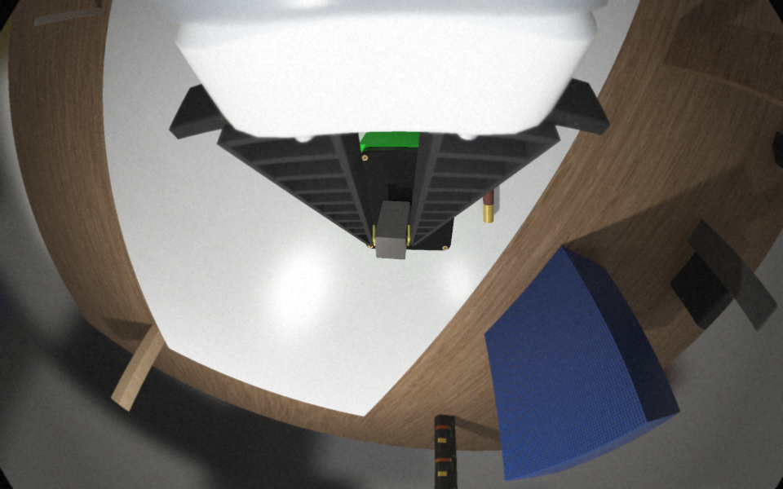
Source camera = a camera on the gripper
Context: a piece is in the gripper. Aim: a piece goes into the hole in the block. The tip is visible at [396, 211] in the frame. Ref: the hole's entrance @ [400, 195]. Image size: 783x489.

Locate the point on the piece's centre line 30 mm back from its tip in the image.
[391, 240]
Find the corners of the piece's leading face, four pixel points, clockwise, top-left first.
[383, 200], [409, 202], [409, 222], [384, 220]
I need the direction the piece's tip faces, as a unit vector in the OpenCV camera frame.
[0.12, -0.72, 0.68]
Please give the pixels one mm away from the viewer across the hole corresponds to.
1.1
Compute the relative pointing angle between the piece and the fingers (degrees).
63°
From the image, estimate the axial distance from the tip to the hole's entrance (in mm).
40.2 mm
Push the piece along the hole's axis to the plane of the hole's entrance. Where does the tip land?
[398, 188]
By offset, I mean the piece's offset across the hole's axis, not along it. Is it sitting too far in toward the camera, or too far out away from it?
Too far in toward the camera
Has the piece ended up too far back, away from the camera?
No
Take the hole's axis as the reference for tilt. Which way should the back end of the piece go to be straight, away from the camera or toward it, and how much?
Toward the camera, 10 degrees.
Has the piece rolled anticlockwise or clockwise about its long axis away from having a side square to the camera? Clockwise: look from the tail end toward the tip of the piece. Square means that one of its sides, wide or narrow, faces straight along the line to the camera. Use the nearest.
anticlockwise
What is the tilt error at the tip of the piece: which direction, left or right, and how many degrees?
Right, 3°
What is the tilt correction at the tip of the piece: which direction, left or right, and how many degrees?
Left, 3°
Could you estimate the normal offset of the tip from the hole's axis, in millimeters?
6.3 mm
